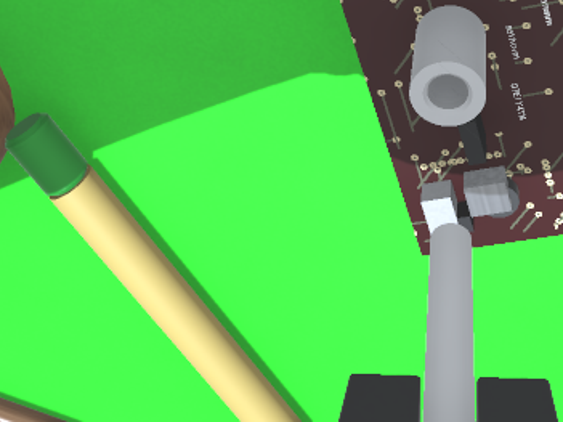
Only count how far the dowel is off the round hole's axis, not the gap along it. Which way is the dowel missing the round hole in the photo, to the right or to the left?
It's missing it to the right.
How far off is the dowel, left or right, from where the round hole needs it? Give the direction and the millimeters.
1.3 mm right
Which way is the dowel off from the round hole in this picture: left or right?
right
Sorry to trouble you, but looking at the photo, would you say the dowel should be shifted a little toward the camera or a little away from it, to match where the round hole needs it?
toward
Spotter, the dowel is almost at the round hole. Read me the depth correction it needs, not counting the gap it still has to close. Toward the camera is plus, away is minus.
+13.8 mm
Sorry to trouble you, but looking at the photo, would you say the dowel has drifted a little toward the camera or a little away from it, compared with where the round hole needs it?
away
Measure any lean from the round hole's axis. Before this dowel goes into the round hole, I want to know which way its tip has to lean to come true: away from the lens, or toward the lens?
Toward the lens
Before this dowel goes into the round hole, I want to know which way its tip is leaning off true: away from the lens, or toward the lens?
Away from the lens
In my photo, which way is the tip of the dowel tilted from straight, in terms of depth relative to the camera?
Away from the camera
